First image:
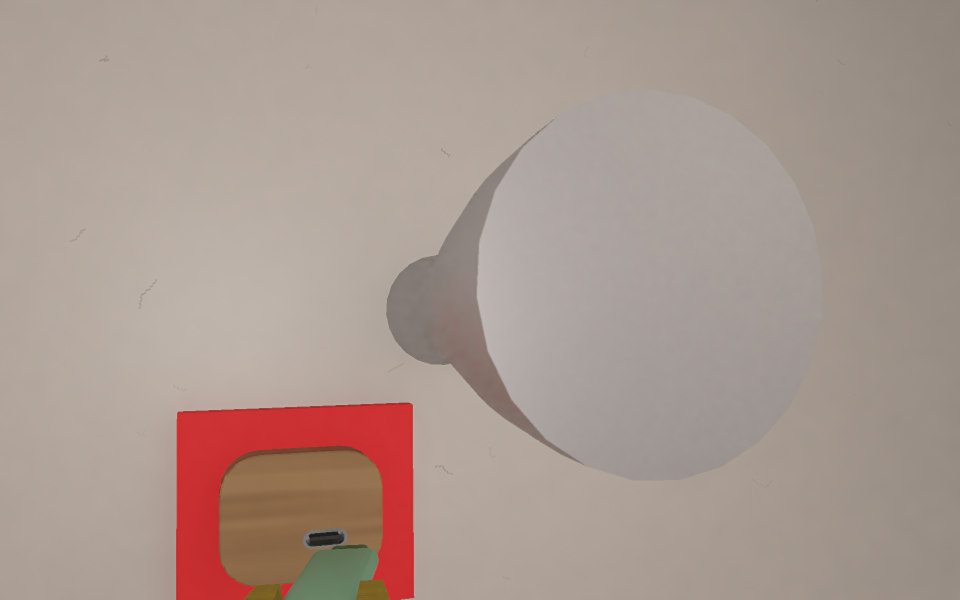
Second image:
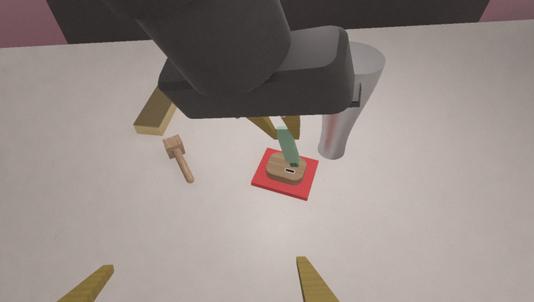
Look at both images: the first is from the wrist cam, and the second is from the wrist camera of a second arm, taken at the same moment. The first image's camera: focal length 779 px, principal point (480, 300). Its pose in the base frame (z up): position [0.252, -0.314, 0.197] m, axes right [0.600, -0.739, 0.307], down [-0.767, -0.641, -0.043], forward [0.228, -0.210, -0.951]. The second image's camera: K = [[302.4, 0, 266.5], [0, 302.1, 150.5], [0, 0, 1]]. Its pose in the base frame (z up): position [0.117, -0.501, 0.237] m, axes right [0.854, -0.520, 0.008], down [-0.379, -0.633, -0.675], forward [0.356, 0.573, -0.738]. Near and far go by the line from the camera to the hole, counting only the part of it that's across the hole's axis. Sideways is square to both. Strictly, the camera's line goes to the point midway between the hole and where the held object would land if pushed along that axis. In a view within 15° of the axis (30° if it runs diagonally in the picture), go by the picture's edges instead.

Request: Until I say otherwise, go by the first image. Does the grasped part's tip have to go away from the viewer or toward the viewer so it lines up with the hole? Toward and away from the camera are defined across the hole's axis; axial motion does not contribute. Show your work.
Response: The first image: tip at (350, 550), hole at (325, 538)
The second image: tip at (294, 166), hole at (289, 170)
Let g be the gap along the axis, d the offset away from the first image's camera, and s the offset to the right in the first image
s ≈ 3.6 mm
In the first image it looks 4.8 mm out along the axis: 0.27 g + 0.96 d - 0.03 s = 4.8
In the second image it looks 4.7 mm out along the axis: 0.63 g - 0.75 d + 0.2 s = 4.7
Solving: g = 9.3 mm, d = 2.5 mm
Answer: toward

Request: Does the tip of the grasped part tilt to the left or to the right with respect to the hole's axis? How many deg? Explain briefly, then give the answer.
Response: Tip at (350, 550)
20 mm back along its center line: (334, 580)
If it were straight, that would be at (365, 577)
The difference has a component of 29.1 px to the left
At about 5.39 px/mm, that's 29.1 / 5.39 = 5.4 mm
Its rear end leans asin(5.4 / 20) = 16° that way, so its tip points to the right
Answer: right, 16 degrees
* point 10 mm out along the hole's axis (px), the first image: (330, 550)
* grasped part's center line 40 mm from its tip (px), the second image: (284, 133)
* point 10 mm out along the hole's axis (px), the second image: (290, 164)
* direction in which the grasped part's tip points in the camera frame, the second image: [0.28, 0.71, 0.65]
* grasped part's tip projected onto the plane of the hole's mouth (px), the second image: (294, 172)
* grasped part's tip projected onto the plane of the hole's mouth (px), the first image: (344, 539)

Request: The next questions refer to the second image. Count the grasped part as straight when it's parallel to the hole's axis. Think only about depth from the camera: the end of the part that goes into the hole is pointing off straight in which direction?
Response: Toward the camera
